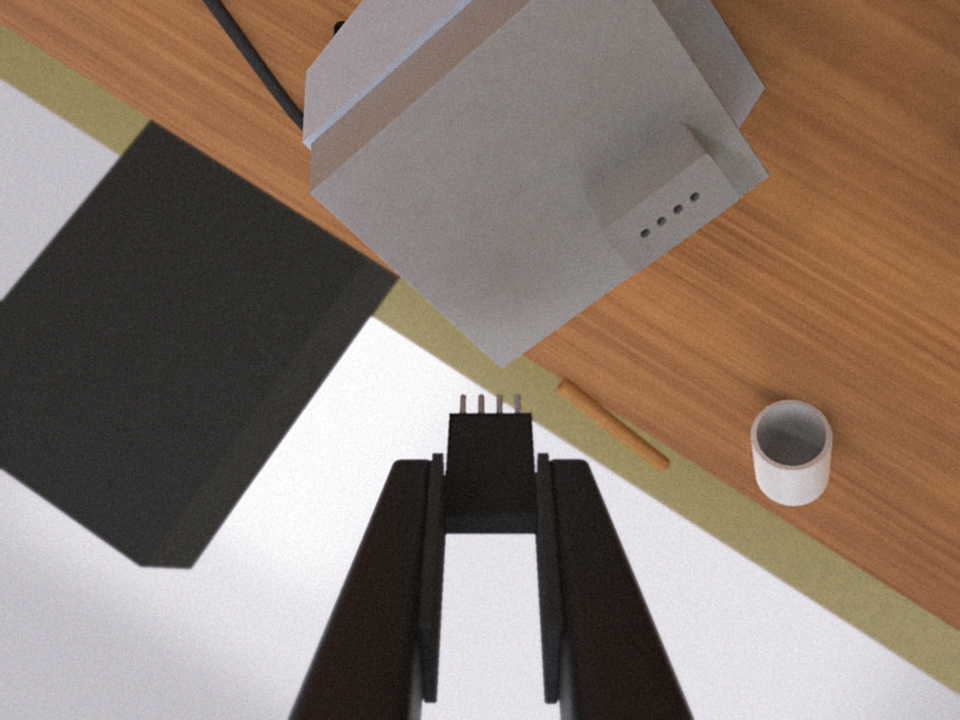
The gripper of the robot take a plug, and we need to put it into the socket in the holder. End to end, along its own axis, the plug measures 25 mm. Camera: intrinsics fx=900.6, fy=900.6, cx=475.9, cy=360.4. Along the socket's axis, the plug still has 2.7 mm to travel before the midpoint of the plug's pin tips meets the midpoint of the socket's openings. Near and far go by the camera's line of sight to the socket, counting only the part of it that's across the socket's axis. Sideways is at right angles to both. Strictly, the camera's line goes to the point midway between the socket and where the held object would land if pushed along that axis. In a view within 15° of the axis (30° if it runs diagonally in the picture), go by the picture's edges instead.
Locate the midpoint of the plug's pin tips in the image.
(490, 396)

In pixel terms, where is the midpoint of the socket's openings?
(670, 215)

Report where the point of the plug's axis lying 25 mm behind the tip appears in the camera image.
(490, 524)

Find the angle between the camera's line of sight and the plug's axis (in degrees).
37°

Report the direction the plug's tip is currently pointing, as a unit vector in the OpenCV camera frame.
[0.01, -0.57, 0.82]

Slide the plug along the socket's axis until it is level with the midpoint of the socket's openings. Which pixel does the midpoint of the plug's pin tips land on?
(487, 384)

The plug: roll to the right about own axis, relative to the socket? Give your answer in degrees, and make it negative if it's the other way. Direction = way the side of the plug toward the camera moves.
39

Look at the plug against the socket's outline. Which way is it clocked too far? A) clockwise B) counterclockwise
A

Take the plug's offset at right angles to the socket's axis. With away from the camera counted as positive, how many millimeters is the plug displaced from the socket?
15 mm

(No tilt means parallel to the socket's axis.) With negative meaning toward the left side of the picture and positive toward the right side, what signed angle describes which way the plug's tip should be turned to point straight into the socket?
-7°

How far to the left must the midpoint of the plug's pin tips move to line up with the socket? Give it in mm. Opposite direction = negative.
-31

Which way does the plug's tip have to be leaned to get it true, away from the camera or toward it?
Toward
